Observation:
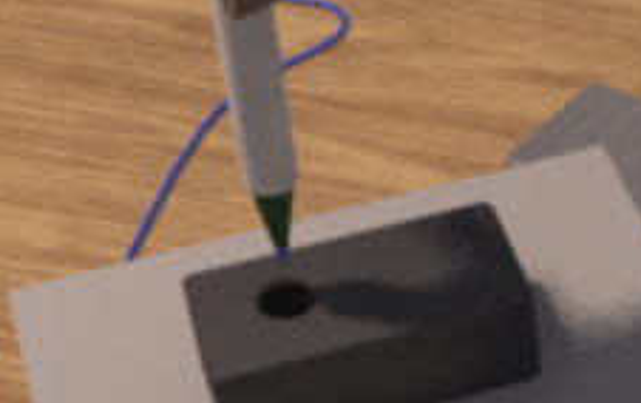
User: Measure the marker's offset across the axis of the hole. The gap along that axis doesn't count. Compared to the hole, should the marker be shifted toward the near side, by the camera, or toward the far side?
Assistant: Toward the near side, 3 mm.
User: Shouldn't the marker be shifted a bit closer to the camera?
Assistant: Yes
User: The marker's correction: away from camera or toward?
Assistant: Toward the camera.
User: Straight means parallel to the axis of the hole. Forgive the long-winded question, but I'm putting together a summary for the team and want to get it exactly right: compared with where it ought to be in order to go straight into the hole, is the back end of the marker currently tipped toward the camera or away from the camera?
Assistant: Toward
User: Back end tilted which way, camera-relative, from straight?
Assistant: Toward the camera.
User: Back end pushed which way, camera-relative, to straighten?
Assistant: Away from the camera.
